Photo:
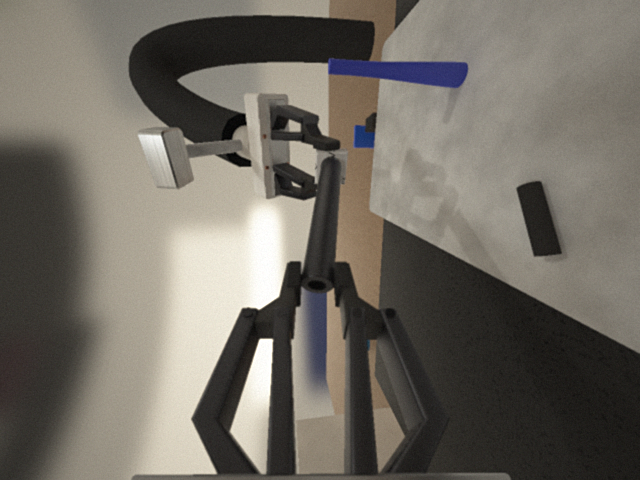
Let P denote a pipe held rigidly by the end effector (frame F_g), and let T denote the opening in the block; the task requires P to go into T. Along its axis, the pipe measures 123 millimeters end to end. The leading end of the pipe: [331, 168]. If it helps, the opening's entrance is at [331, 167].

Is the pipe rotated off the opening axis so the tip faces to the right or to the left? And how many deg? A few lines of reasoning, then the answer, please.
Tip at [331, 168]
50 mm back along its center line: [326, 202]
If it were straight, that would be at [332, 186]
The difference has a component of 5.2 px to the left
At about 1.34 px/mm, that's 5.2 / 1.34 = 3.9 mm
Its tail end leans asin(3.9 / 50) = 4° that way, so its tip points to the right
Answer: right, 4 degrees

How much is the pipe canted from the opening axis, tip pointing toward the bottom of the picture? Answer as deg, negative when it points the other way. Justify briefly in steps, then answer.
Tip at [331, 168]
50 mm back along its center line: [326, 202]
If it were straight, that would be at [332, 186]
The difference has a component of 17.4 px toward the bottom of the picture
At about 1.27 px/mm, that's 17.4 / 1.27 = 13.7 mm
Its tail end leans asin(13.7 / 50) = 16° that way, so its tip points toward the top of the picture
Answer: -16

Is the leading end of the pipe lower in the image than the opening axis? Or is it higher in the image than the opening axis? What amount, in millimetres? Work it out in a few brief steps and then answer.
Tip at [331, 168], opening at [331, 167]
Gap along the axis ≈ 3.3 mm
Pushed straight in, it lands at [330, 167]
Its miss has a component of 0.3 px toward the top of the picture
Scale that way ≈ 1.1 px/mm
Offset = 0.3 / 1.1 = 0.3 mm
Answer: higher, 0.3 mm

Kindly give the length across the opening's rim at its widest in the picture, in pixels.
22 px

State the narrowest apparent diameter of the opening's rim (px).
21 px

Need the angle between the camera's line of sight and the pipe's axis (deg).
31 degrees

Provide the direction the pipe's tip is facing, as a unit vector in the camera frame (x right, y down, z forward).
[0.11, -0.74, 0.66]
